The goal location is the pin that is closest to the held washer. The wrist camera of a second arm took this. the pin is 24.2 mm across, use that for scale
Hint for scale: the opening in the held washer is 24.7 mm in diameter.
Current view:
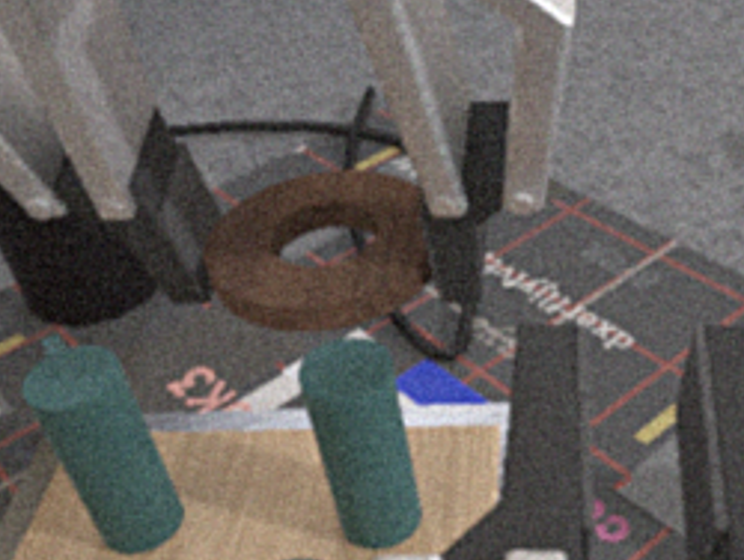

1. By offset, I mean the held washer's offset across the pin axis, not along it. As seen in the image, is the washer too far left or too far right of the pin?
Too far right
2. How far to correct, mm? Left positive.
3 mm
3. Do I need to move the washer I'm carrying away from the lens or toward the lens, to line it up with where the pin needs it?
I need to move it away from the lens.
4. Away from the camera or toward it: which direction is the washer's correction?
Away from the camera.
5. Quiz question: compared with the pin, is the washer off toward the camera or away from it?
Toward it
